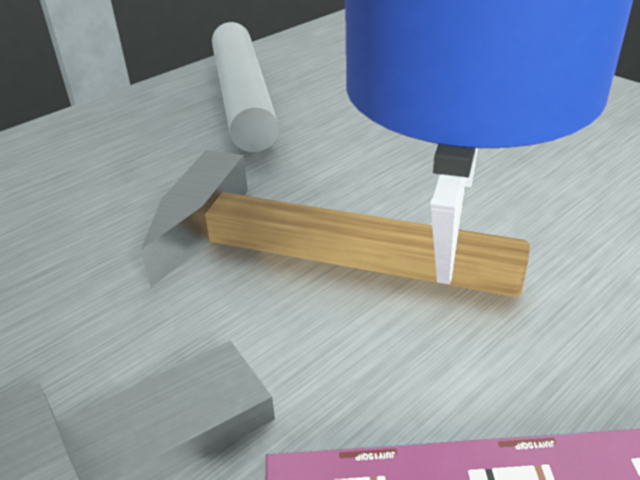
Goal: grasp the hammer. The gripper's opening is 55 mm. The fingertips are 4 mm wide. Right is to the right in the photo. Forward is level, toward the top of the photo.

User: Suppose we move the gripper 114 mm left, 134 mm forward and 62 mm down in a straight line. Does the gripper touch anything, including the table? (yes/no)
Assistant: no
